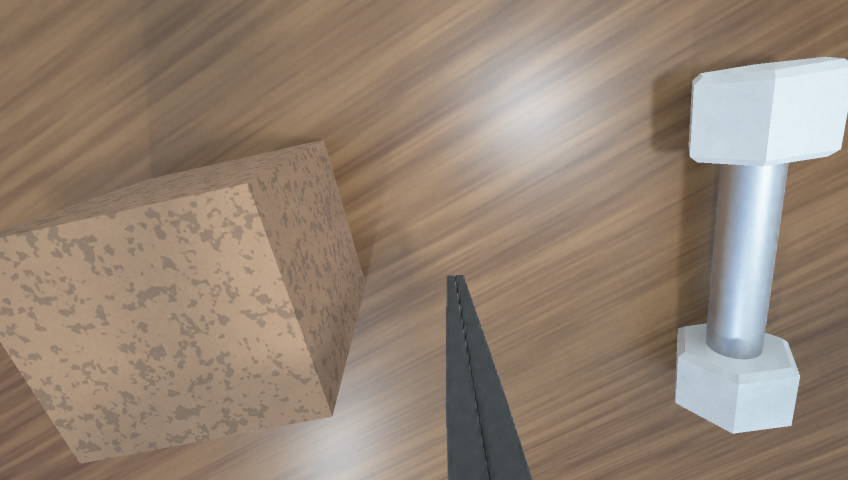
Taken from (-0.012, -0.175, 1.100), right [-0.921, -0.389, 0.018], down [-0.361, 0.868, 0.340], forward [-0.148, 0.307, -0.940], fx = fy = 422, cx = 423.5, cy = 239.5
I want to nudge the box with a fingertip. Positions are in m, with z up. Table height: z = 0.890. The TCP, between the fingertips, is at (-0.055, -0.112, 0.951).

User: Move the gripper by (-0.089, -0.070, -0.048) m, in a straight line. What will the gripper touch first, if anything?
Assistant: Nothing

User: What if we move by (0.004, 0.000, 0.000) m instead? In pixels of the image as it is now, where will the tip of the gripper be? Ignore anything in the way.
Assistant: (446, 286)

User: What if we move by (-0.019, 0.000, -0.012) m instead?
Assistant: (492, 291)

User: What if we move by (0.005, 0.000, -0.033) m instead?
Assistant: (438, 253)

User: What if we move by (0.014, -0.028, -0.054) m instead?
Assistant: (443, 182)
